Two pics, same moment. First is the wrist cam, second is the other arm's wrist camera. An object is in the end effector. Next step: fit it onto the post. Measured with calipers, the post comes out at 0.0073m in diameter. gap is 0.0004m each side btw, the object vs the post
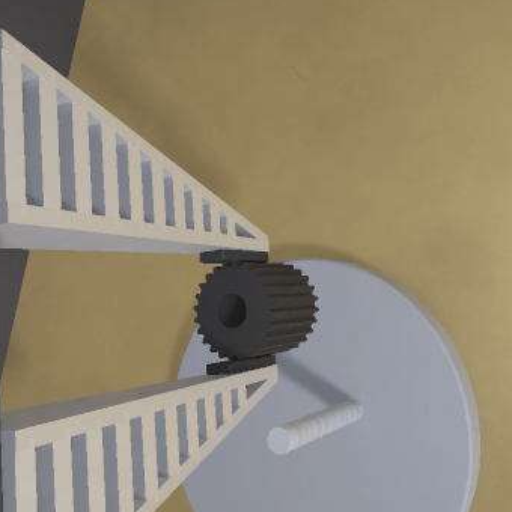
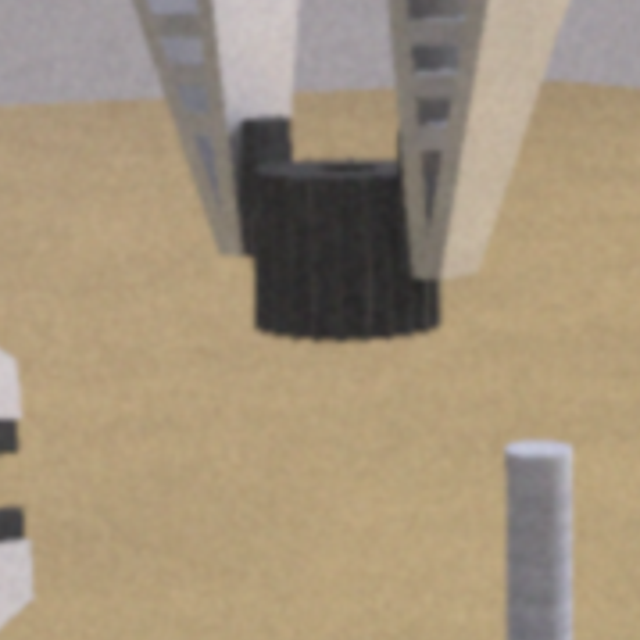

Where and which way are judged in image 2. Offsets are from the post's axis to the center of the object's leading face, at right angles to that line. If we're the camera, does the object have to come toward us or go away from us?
toward us
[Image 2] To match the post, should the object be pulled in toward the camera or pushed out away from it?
Pulled in
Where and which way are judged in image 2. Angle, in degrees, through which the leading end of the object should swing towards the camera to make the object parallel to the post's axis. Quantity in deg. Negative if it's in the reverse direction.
0
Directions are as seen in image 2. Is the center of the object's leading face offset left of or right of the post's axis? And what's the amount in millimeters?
left, 21.9 mm
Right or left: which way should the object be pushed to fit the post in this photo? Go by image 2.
It should be pushed to the right.
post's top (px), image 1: (278, 440)
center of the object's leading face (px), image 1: (280, 307)
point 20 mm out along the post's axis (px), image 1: (230, 460)
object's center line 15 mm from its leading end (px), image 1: (244, 309)
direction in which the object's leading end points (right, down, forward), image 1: [0.41, 0.05, 0.91]
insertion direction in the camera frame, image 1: [0.41, 0.05, 0.91]
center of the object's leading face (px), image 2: (347, 325)
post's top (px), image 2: (538, 448)
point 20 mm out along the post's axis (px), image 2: (538, 267)
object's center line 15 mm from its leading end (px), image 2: (345, 203)
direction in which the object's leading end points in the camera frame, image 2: [0.01, 0.99, 0.15]
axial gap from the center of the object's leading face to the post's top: 8.5 mm
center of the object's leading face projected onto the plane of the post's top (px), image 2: (348, 393)
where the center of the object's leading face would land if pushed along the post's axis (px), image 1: (298, 305)
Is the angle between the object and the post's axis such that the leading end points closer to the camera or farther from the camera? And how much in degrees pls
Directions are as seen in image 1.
0 deg
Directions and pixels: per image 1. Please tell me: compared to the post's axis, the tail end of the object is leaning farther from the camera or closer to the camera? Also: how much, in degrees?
0 deg
